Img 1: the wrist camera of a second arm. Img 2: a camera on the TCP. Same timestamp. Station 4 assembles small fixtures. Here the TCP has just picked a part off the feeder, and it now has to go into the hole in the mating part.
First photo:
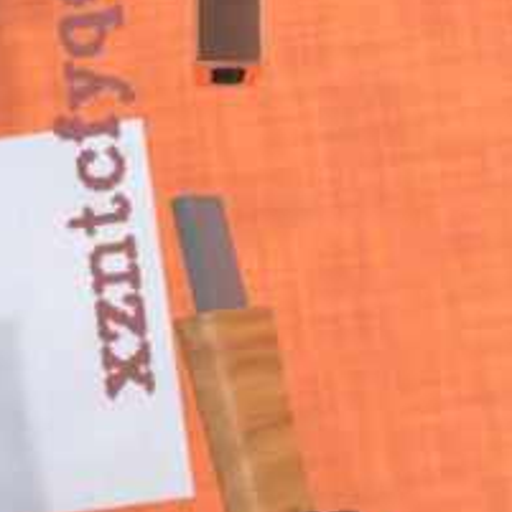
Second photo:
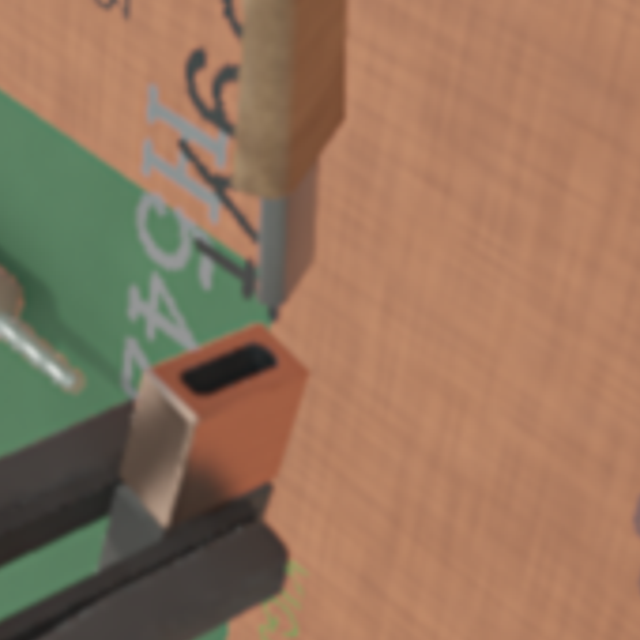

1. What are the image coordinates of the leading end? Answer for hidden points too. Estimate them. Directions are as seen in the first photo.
(196, 197)
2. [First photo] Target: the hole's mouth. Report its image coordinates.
(227, 76)
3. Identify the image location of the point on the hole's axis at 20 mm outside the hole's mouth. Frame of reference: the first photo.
(228, 251)
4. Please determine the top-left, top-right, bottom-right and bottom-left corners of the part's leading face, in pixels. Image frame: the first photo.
(168, 200), (187, 194), (223, 195), (204, 201)
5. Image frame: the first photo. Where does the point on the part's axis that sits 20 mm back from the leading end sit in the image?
(238, 372)
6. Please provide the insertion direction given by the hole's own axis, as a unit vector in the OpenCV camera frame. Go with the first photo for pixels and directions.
[0.00, -0.99, 0.14]
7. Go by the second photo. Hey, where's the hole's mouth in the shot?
(229, 369)
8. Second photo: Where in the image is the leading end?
(286, 281)
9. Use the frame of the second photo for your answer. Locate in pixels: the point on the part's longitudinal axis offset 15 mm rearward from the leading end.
(291, 129)
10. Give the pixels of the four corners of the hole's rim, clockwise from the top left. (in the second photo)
(174, 374), (258, 339), (283, 363), (198, 400)
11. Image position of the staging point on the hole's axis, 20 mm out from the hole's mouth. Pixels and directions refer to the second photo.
(275, 203)
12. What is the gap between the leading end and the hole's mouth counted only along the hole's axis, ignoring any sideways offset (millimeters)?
14
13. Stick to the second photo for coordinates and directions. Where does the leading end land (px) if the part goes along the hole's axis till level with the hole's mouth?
(253, 393)
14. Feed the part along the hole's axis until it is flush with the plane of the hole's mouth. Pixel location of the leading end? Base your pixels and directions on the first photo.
(195, 76)
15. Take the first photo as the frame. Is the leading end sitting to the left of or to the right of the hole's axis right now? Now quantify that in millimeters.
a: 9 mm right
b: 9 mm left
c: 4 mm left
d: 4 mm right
c
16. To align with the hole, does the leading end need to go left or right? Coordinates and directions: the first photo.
right
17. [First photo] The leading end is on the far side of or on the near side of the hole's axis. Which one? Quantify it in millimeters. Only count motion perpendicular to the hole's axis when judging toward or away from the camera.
0 mm
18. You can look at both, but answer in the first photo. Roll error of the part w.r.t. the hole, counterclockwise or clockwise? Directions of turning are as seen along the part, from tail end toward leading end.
counterclockwise
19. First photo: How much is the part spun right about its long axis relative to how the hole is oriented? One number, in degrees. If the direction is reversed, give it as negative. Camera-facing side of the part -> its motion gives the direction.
-29
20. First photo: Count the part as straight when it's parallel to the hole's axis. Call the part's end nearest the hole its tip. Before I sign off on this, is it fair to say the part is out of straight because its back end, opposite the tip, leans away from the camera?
No
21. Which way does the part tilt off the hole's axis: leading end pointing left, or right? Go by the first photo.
left
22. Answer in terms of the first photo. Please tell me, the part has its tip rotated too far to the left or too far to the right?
Too far to the left.
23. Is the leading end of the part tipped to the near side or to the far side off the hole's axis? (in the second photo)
near side
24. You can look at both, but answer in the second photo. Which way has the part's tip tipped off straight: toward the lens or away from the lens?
Toward the lens, by 6°.
